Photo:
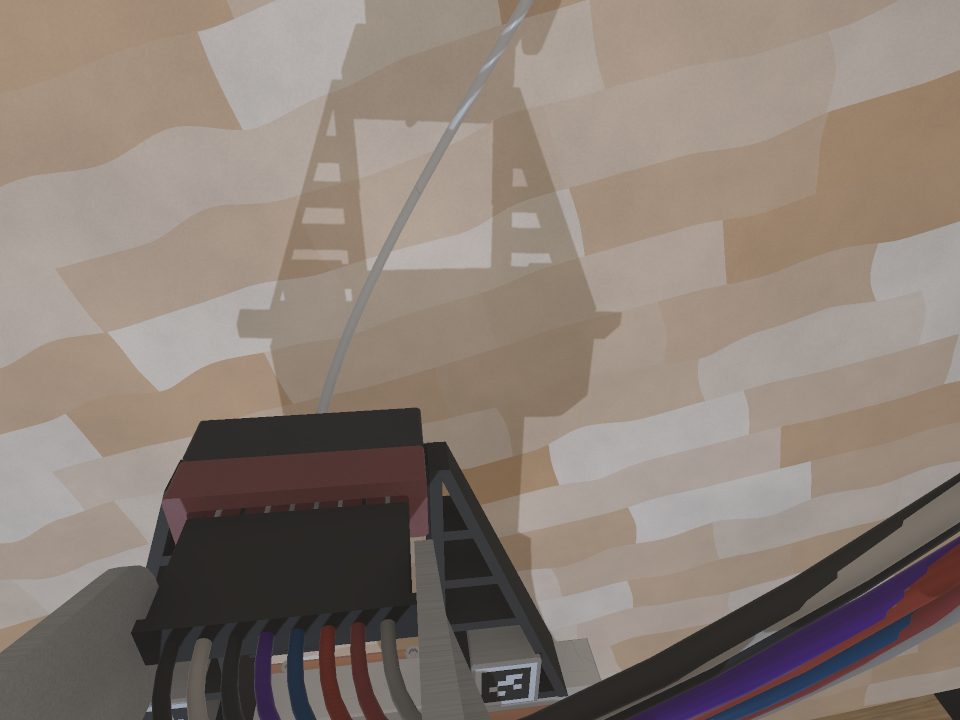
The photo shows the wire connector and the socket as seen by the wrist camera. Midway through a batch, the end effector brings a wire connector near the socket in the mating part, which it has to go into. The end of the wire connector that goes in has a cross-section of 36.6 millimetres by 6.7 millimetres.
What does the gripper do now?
It's lined up and straight, so guide it straight in.
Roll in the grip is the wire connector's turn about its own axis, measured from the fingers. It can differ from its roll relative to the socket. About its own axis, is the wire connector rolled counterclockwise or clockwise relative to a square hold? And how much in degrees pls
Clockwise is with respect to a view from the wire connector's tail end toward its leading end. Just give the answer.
0°
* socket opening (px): (302, 518)
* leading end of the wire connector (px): (301, 523)
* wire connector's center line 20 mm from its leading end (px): (283, 626)
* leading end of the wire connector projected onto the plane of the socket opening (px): (302, 518)
